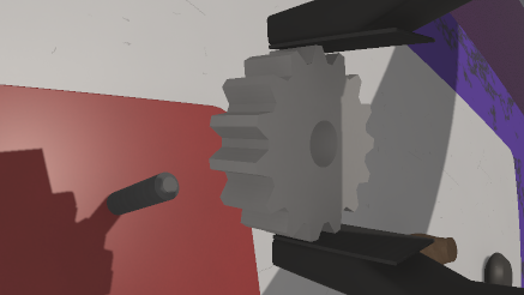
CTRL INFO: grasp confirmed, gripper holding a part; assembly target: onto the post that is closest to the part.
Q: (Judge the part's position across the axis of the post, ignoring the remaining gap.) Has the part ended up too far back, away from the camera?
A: No
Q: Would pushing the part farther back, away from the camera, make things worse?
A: No
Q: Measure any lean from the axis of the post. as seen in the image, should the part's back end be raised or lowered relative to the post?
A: it should be raised.
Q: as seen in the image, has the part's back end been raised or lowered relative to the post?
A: it's been lowered.
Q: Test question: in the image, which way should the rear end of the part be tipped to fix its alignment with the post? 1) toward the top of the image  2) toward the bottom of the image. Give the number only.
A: 1
